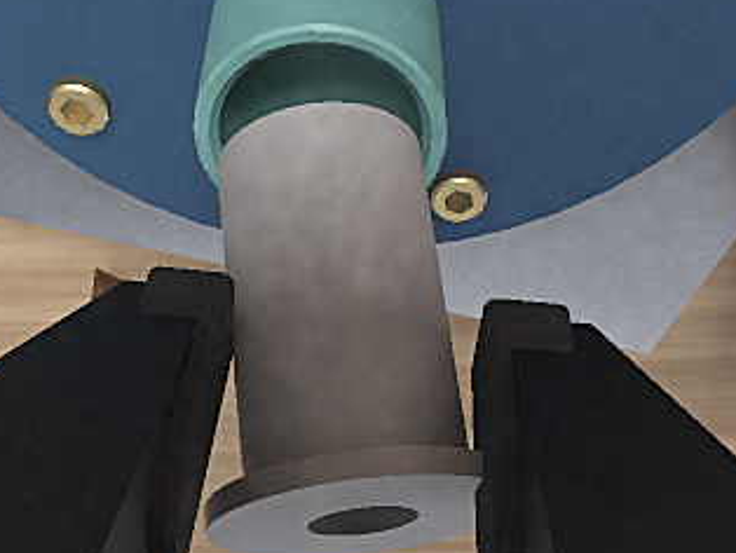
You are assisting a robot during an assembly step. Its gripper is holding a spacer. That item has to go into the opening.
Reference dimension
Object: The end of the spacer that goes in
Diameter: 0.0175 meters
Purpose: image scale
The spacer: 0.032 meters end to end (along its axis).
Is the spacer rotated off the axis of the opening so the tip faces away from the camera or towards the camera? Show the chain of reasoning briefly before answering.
If it were straight, the spacer would be seen about 38° from end-on
It's seen about 57° from end-on
Its rear end leans 57 - 38 = 19° away from the camera, so its tip points towards the camera
So: towards
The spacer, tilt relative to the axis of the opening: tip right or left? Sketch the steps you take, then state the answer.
Tip at (319, 165)
30 mm back along its center line: (360, 502)
If it were straight, that would be at (305, 443)
The difference has a component of 61.6 px right
At about 13.9 px/mm, that's 61.6 / 13.9 = 4.4 mm
Its rear end leans asin(4.4 / 30) = 8° that way, so its tip points left
So: left
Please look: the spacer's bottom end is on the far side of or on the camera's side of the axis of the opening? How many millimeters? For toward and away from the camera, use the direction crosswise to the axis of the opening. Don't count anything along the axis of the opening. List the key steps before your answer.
Tip at (319, 165), opening at (320, 141)
Gap along the axis ≈ 3.2 mm
Pushed straight in, it lands at (320, 142)
Its miss has a component of 0.9 px away from the camera
Scale that way ≈ 9.38 px/mm
Offset = 0.9 / 9.38 = 0.1 mm
So: far side, 0.1 mm
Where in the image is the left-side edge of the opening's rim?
(217, 135)
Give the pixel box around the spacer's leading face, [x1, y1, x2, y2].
[217, 102, 420, 218]
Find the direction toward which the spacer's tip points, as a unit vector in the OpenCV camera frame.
[-0.11, -0.93, 0.35]
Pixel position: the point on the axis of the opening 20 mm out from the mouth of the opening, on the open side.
(312, 303)
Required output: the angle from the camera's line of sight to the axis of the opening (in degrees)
37°
